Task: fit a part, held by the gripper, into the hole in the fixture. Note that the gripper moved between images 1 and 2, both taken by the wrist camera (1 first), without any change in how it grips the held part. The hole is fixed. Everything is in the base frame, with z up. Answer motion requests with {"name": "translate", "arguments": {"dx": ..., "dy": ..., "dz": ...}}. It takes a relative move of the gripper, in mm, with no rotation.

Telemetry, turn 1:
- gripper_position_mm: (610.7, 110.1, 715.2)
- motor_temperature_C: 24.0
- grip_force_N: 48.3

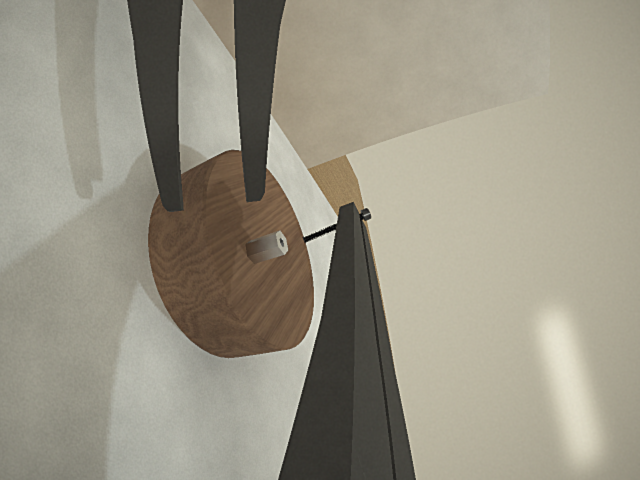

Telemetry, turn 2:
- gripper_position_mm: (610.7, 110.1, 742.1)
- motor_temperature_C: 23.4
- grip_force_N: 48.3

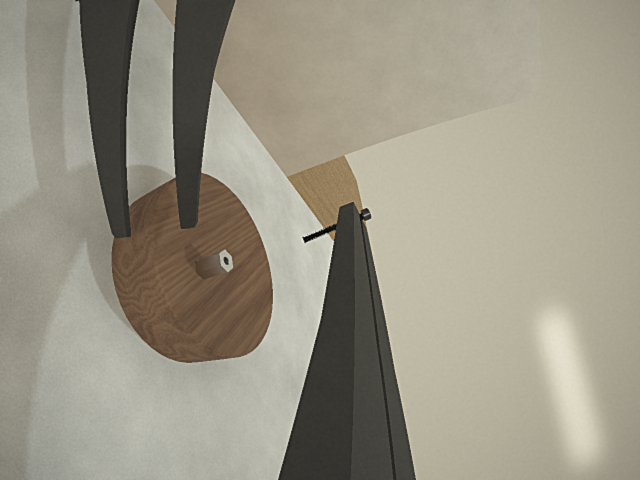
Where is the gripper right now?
(610.7, 110.1, 742.1)
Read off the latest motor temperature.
23.4 C
